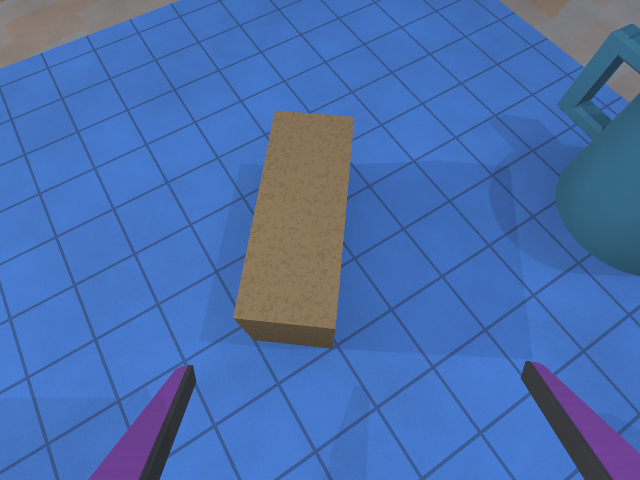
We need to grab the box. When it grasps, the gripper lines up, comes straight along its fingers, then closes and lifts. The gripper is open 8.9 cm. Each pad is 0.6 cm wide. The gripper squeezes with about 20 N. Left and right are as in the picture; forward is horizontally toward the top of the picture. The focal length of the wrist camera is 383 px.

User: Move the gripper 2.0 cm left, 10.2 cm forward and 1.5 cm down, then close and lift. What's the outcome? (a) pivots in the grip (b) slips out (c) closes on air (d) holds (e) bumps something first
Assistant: c

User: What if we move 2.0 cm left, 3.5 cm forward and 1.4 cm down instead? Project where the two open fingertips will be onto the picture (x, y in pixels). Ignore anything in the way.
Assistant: (163, 269) and (422, 266)

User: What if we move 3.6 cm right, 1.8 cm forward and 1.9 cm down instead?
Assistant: (326, 323) and (590, 320)

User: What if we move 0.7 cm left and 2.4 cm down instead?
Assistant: (195, 380) and (465, 377)

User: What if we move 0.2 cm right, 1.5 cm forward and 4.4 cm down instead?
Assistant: (240, 343) and (467, 341)

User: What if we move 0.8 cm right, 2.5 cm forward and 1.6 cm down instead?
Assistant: (242, 299) and (507, 296)

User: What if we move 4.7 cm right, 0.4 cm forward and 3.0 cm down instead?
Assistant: (357, 369) and (614, 366)
